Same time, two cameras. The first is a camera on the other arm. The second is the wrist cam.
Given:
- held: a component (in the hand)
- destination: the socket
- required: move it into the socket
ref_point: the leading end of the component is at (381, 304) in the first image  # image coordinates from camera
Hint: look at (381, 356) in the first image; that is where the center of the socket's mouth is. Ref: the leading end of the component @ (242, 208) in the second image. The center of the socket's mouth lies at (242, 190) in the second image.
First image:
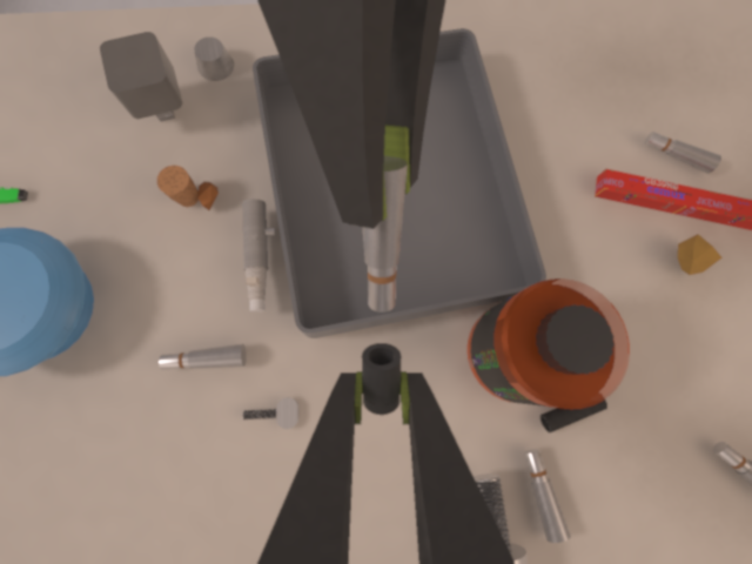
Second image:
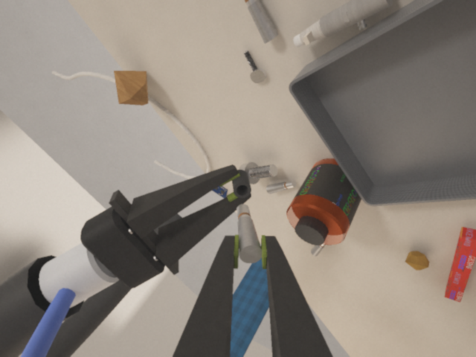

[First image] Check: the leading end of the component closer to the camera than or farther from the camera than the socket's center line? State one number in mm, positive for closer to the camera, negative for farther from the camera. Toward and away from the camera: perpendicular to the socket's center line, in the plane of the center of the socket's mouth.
2.4

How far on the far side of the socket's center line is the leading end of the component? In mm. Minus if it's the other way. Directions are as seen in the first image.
-2.4

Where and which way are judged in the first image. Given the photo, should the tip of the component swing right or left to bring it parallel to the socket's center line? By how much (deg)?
0°

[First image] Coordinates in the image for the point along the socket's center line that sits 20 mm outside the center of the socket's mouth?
(381, 313)

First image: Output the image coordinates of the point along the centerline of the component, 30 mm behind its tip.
(382, 223)

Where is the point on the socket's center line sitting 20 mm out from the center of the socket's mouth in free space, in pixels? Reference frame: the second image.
(244, 203)

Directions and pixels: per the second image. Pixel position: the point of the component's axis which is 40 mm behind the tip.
(249, 245)

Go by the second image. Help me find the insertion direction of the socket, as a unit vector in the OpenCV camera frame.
[-0.08, -0.46, 0.89]

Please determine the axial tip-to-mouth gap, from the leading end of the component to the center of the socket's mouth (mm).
25.5 mm

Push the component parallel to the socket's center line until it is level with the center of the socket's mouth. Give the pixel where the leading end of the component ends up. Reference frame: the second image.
(239, 191)

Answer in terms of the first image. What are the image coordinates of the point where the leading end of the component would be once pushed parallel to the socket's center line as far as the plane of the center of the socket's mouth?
(381, 360)
